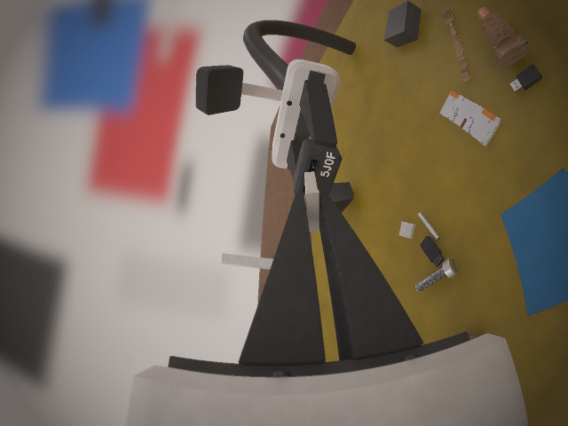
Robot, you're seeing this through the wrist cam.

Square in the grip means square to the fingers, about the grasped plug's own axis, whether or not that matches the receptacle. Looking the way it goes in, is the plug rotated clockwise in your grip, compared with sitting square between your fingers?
No
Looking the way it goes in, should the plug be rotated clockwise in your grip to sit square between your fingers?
Yes
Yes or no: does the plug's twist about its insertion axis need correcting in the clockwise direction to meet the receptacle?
Yes
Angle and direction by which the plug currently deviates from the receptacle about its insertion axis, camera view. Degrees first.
16° counterclockwise
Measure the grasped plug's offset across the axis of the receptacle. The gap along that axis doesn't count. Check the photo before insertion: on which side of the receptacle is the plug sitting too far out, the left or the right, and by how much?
The left, 2.0 mm
